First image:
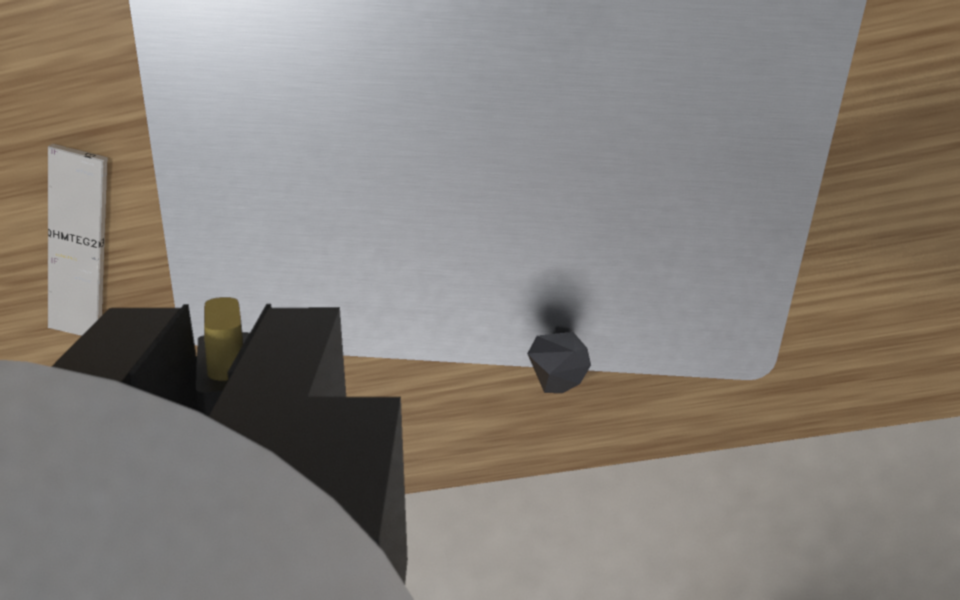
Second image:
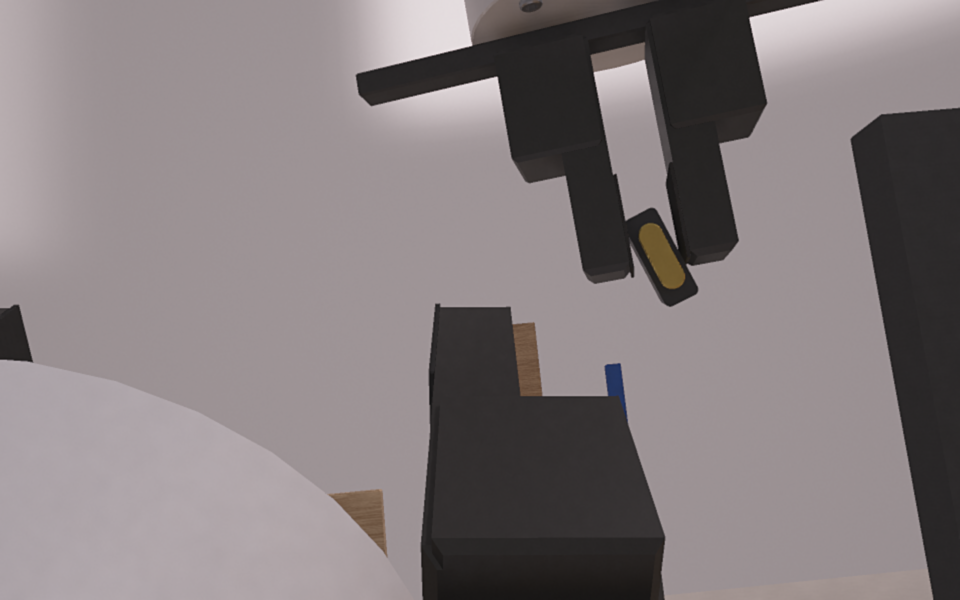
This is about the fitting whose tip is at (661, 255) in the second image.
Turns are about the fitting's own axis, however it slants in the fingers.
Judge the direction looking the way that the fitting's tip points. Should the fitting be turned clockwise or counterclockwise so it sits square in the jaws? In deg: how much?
Counterclockwise, 17 degrees
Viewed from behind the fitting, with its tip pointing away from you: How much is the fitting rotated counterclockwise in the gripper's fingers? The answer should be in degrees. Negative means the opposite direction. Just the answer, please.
-17
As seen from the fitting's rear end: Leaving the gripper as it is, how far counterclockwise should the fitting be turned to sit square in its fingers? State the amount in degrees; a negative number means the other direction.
17
